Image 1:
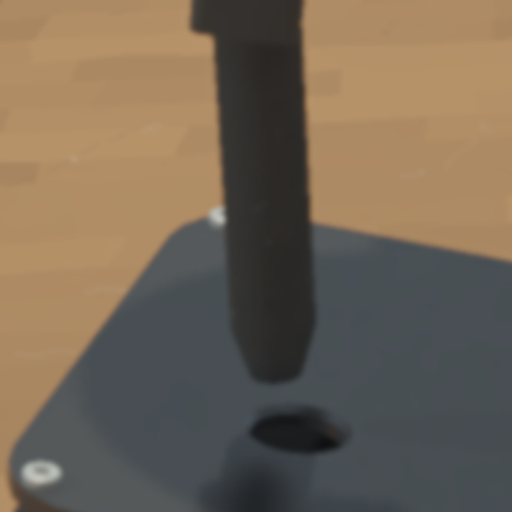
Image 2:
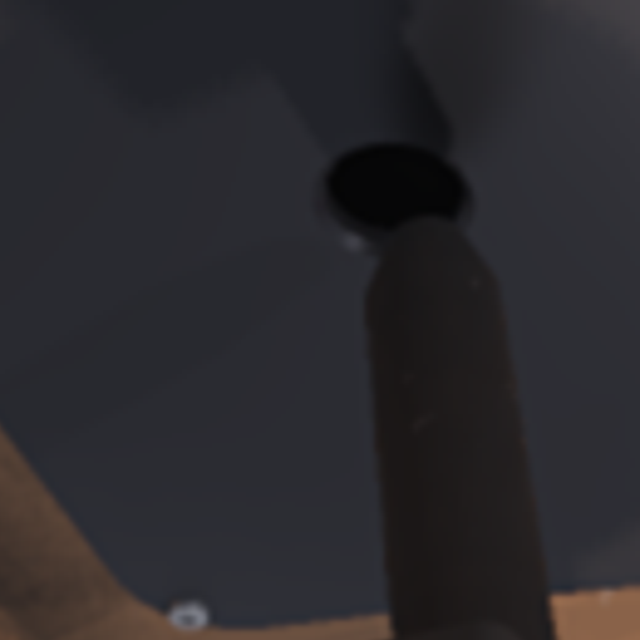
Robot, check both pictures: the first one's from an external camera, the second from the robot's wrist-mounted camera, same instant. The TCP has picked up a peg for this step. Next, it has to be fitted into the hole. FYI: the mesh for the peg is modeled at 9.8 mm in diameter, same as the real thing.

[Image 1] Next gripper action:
Swing the peg's back end 9° to the right, pivoting on its tip. Move the peg 3.2 mm to the right. Then push it straight in.
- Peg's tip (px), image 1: (275, 372)
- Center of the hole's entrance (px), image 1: (298, 428)
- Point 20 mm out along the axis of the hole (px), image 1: (317, 266)
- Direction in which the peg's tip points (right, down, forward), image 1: [0.08, 0.81, 0.58]
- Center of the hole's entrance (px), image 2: (393, 202)
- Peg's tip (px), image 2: (426, 249)
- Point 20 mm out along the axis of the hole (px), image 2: (374, 396)
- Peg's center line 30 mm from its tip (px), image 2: (464, 561)
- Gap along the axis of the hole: 6.7 mm
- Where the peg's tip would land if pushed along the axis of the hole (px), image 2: (431, 190)
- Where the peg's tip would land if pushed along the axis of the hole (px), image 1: (269, 425)
